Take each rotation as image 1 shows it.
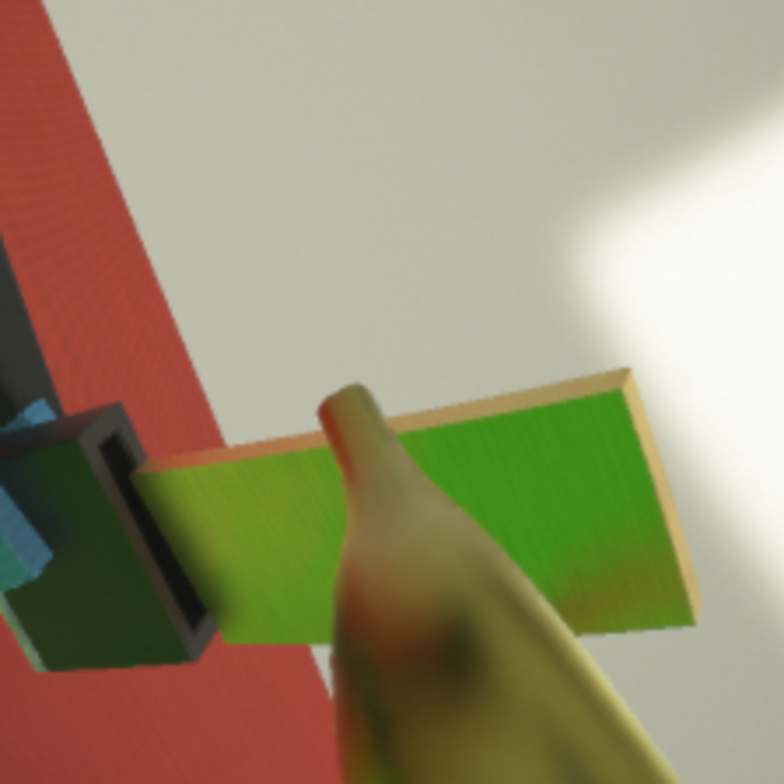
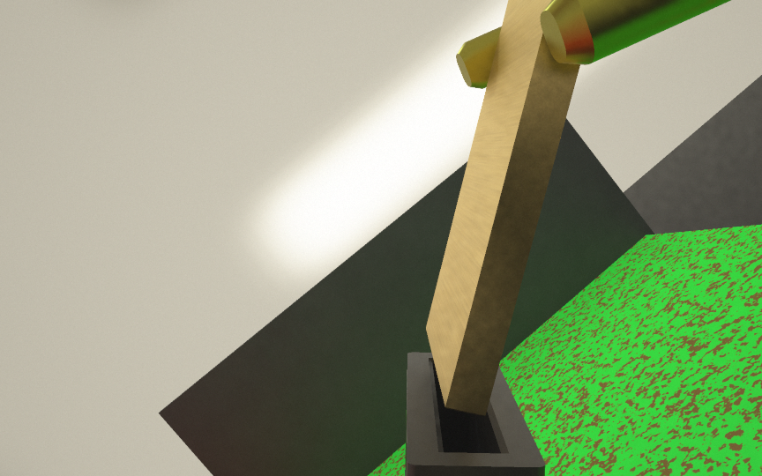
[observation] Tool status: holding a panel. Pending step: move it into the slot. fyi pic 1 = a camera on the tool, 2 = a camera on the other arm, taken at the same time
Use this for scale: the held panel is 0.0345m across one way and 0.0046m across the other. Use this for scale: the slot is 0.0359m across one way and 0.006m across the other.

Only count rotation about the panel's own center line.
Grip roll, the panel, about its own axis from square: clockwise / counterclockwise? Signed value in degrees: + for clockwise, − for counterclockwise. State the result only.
7
